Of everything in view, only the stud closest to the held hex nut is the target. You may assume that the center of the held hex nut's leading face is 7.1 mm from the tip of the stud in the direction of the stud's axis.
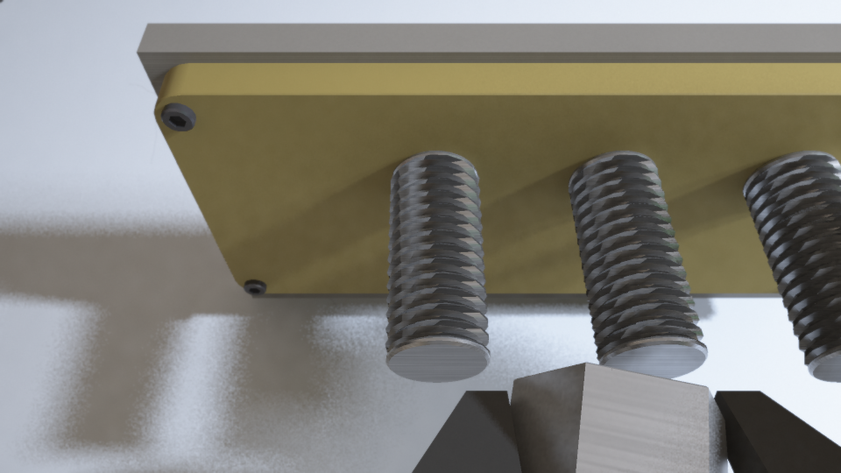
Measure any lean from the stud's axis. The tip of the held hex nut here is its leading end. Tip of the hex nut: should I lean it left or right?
Left.
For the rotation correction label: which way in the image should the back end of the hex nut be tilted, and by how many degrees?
Right, 13°
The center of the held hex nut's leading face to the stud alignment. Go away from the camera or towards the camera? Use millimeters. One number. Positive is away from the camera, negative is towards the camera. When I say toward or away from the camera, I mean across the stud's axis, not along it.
+4.1
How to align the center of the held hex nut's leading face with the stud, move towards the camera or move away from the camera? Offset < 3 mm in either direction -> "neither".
Away
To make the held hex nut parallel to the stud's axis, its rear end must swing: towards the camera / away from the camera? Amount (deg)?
0°
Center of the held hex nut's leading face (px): (618, 400)
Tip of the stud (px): (653, 364)
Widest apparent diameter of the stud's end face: 103 px
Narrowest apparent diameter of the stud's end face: 36 px
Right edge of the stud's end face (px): (705, 358)
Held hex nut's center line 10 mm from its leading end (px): (614, 458)
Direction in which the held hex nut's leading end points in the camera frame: [0.21, -0.86, 0.47]
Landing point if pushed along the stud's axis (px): (611, 361)
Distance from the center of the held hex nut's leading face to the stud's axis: 8.2 mm
